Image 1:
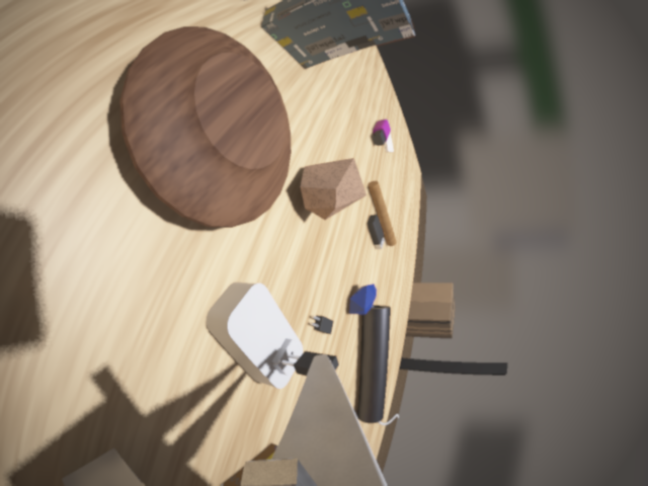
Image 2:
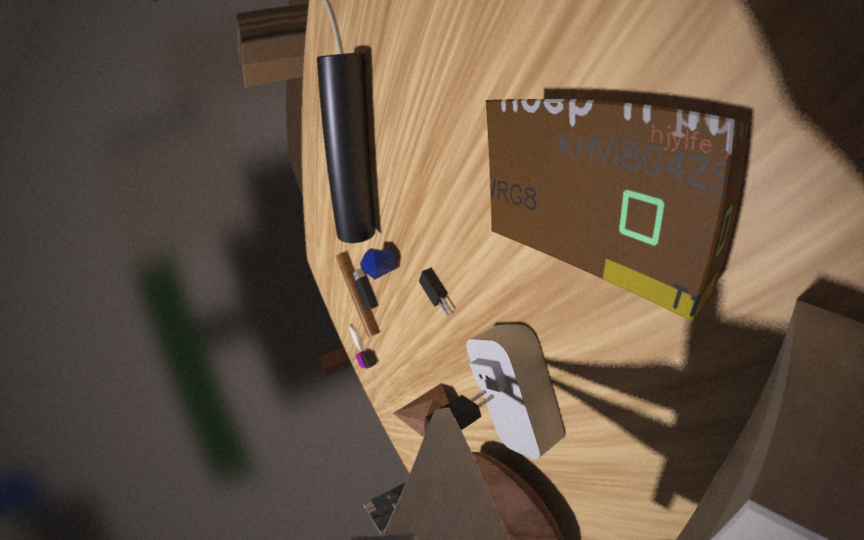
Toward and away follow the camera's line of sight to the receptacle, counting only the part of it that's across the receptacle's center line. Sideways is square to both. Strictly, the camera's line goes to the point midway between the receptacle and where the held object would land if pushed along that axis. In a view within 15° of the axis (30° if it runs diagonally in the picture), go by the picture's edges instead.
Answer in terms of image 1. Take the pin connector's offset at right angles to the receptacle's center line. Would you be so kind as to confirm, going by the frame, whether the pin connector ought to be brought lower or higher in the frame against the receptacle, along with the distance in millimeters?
Higher, 1 mm
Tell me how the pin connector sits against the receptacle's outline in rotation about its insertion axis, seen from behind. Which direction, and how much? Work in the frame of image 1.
Clockwise, 15 degrees
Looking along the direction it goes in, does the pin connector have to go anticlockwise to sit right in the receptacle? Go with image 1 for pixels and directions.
Yes
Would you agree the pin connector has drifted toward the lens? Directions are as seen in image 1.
Yes
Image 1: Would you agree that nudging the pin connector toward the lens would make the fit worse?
Yes
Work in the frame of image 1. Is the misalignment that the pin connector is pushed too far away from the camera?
No
